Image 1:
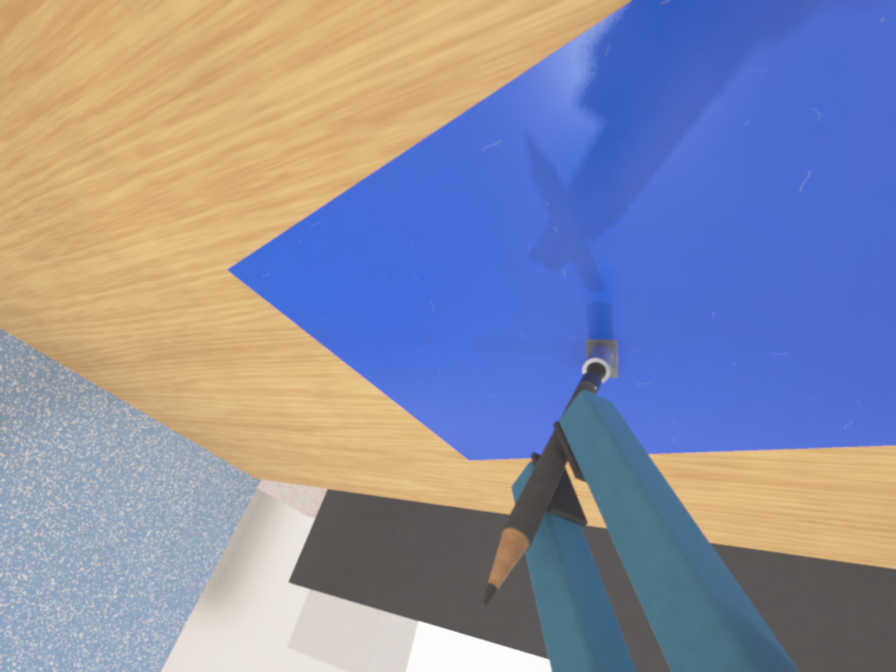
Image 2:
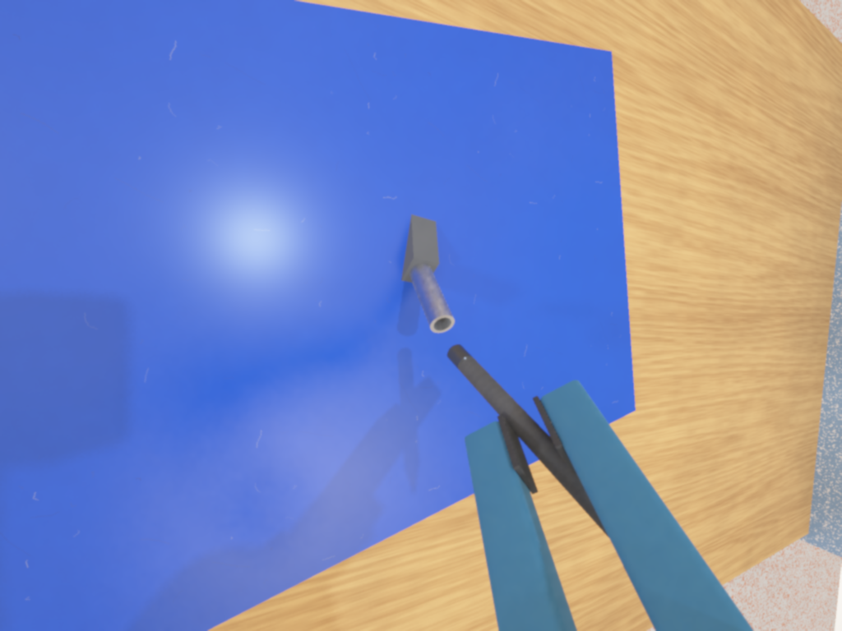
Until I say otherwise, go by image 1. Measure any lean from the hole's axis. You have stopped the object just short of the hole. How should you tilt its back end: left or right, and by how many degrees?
Right, 7.4°

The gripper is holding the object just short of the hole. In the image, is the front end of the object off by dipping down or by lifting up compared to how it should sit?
up
